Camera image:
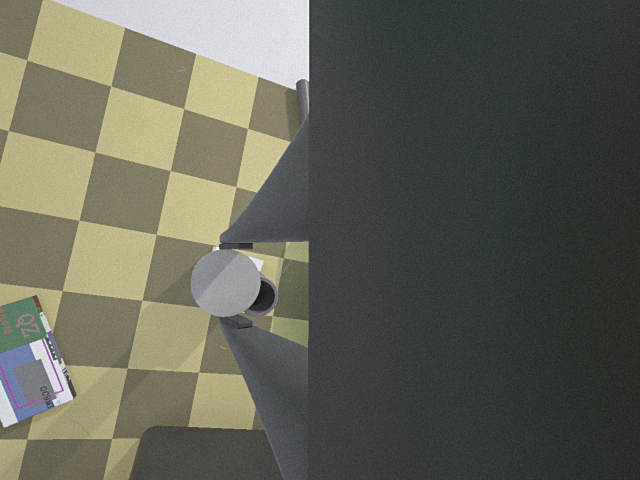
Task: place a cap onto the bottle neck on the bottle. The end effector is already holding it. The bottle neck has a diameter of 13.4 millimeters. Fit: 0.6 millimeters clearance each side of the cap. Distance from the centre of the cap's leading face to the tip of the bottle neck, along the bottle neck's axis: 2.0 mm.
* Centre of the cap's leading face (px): (223, 279)
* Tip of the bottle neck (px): (258, 296)
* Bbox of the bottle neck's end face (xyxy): [238, 276, 278, 316]
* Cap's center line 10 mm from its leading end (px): (226, 282)
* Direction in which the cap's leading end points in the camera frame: [-0.36, 0.01, 0.93]
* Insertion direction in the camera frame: [-0.36, 0.01, 0.93]
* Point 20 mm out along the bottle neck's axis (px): (271, 306)
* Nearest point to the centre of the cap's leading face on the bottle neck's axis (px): (259, 297)
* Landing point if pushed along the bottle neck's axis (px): (223, 279)
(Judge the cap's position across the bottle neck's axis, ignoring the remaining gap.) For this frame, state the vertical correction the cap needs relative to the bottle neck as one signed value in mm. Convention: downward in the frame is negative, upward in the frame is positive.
-6.2 mm
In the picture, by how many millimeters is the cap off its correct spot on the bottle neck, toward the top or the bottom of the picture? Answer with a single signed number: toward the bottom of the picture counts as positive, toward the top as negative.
-6.2 mm
